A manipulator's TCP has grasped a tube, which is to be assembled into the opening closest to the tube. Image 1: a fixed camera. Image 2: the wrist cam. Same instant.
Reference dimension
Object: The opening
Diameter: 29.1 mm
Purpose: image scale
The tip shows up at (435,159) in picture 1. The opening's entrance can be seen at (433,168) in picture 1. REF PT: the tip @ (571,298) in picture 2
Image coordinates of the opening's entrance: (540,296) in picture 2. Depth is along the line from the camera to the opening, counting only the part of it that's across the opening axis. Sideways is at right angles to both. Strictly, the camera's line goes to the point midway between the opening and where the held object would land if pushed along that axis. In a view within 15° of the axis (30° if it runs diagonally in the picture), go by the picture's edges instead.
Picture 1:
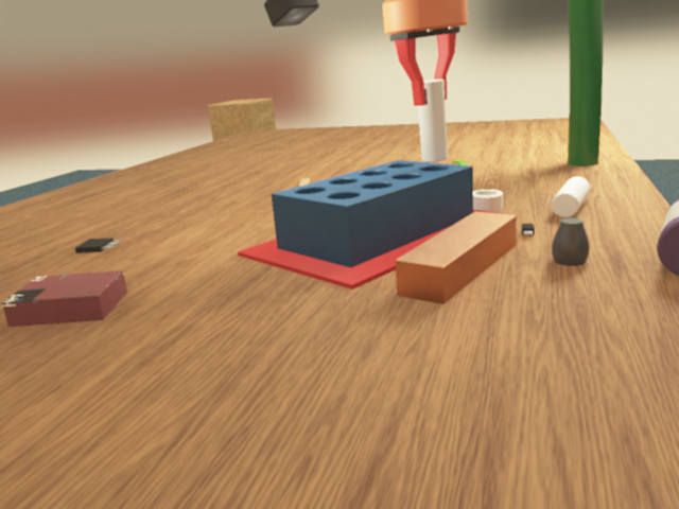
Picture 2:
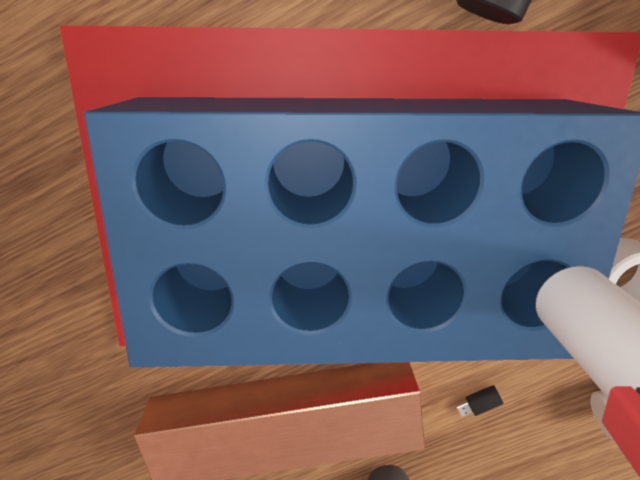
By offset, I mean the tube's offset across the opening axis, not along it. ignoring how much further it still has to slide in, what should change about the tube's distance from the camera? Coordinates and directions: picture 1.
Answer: make it closer
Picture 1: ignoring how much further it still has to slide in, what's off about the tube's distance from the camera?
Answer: it's too far
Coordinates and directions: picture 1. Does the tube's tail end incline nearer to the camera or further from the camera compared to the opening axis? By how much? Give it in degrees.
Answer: nearer, 1.5°
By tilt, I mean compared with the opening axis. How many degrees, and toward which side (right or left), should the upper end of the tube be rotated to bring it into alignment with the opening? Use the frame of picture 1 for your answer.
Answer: 2.3° to the right
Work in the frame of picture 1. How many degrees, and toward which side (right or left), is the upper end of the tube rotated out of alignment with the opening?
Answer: 2.3° to the left
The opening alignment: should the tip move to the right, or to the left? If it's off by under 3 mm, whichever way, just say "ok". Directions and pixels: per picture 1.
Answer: ok
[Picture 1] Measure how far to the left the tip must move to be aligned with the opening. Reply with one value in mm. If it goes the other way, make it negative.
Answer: 1.4
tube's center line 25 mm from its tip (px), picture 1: (433,135)
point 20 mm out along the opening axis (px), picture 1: (433,148)
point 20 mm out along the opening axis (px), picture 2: (569,324)
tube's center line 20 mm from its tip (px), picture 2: (602,327)
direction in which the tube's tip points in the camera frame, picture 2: [0.00, -0.36, 0.93]
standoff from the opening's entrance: 7.8 mm
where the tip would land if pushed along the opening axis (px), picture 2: (560,288)
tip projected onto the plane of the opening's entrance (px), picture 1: (435,166)
